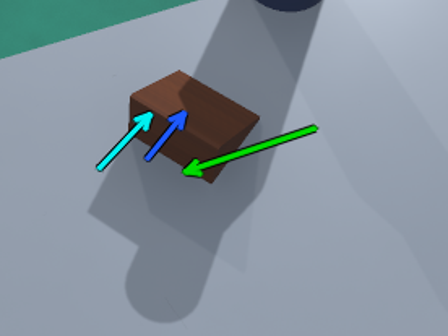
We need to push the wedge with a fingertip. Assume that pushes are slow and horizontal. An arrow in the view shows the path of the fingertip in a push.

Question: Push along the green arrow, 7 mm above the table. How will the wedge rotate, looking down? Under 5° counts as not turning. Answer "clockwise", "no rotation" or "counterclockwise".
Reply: clockwise
